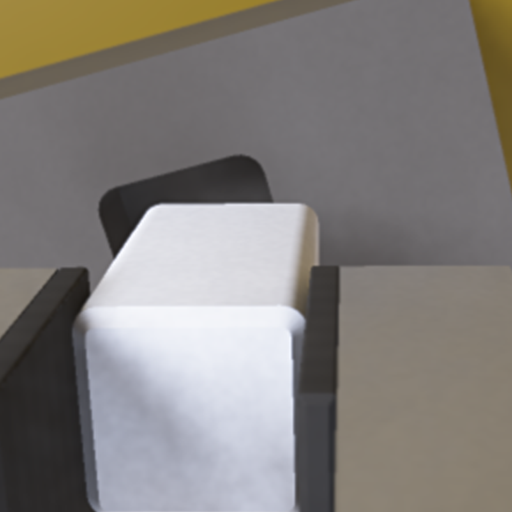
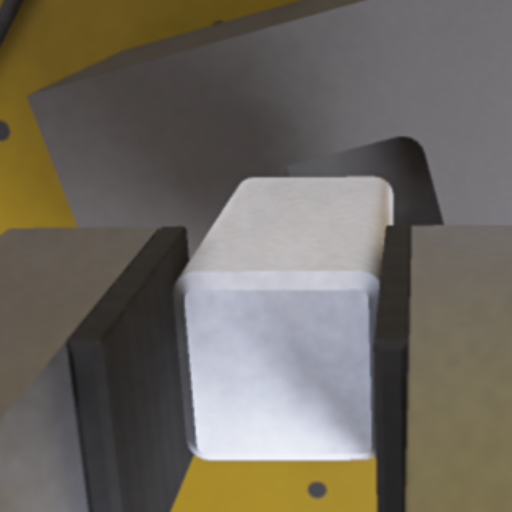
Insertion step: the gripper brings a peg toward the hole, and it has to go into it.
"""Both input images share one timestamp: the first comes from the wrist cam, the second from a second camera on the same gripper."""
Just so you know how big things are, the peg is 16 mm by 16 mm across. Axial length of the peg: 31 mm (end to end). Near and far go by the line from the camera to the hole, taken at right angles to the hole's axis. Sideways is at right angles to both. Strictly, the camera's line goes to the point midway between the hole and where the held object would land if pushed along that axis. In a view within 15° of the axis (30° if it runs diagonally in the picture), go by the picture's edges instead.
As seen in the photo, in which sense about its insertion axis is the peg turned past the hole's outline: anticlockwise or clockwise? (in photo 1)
clockwise

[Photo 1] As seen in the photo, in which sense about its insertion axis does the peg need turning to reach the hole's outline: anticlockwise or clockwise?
anticlockwise

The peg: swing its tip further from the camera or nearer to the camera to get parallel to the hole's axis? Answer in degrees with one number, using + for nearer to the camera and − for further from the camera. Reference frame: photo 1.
0

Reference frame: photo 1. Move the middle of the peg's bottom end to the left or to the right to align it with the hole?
Left
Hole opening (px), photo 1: [200, 253]
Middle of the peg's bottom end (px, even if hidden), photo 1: [234, 284]
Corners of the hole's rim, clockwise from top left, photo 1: [91, 193], [257, 148], [305, 310], [145, 351]
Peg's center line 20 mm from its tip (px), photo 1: [211, 362]
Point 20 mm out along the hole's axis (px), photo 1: [172, 317]
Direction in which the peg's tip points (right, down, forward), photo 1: [0.01, -0.34, 0.94]
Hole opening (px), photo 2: [365, 223]
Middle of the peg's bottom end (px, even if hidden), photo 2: [317, 248]
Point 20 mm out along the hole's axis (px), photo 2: [354, 282]
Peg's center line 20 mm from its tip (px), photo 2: [296, 319]
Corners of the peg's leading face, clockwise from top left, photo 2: [248, 185], [382, 184], [384, 309], [256, 310]
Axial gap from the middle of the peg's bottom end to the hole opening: 10.0 mm
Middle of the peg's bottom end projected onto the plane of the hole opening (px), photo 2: [325, 222]
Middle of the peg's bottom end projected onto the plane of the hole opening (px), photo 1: [243, 255]

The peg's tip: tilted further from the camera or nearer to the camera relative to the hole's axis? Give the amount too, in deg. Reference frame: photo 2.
0°

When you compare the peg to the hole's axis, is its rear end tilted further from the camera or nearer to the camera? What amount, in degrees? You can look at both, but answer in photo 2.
0°
